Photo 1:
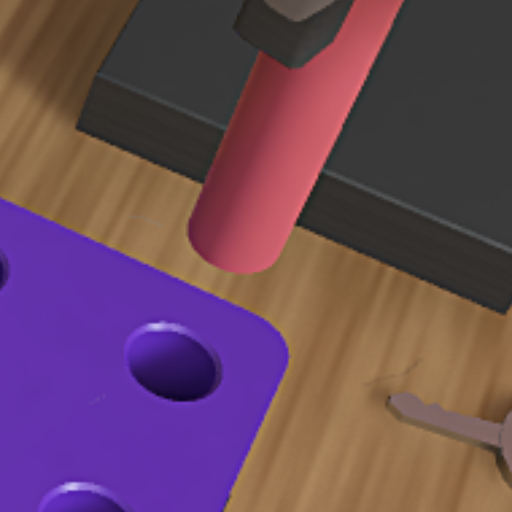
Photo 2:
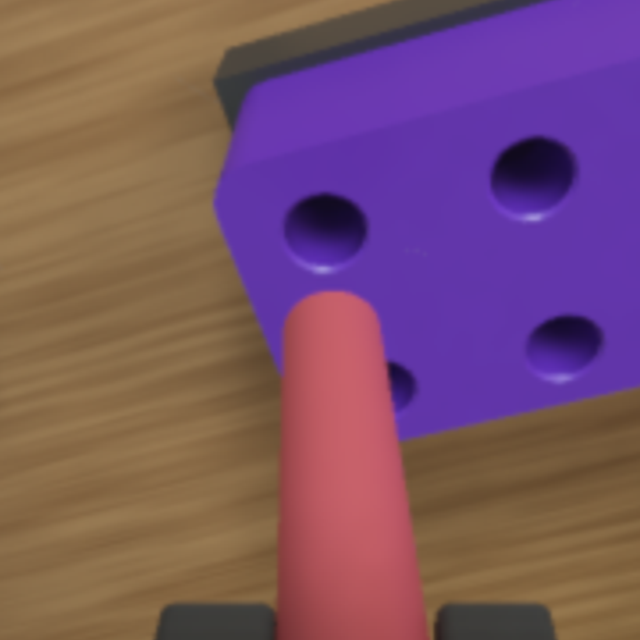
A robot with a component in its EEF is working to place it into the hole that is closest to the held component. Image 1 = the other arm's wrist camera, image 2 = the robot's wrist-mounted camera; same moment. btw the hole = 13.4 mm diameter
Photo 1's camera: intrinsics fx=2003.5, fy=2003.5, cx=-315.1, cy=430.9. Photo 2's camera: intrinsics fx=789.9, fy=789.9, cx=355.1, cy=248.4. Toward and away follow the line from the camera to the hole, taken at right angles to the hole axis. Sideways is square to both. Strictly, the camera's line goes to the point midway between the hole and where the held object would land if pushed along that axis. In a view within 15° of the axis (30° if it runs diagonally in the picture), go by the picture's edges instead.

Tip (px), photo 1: (233, 237)
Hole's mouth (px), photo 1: (173, 361)
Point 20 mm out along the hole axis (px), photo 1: (217, 272)
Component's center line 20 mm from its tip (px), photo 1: (280, 133)
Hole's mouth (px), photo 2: (325, 233)
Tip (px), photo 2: (331, 332)
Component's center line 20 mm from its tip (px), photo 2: (338, 438)
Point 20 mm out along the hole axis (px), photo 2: (323, 299)
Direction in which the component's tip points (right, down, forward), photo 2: [-0.07, -0.49, 0.87]
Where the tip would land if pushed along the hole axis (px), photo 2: (331, 232)
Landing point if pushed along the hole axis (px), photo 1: (169, 366)
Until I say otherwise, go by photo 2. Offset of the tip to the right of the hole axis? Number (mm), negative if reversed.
1.1
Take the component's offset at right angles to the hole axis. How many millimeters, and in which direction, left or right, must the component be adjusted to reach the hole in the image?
1.1 mm, left
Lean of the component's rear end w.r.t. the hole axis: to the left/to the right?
Right
